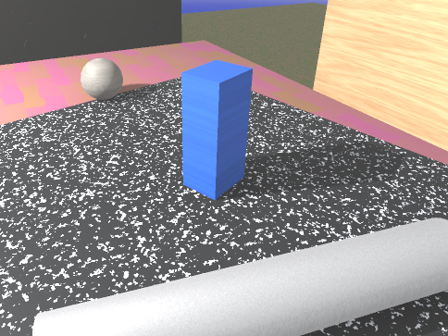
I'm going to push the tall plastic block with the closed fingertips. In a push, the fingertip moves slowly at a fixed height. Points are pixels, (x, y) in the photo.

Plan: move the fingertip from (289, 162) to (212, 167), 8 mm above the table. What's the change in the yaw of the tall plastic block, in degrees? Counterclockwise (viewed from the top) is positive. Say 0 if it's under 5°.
8
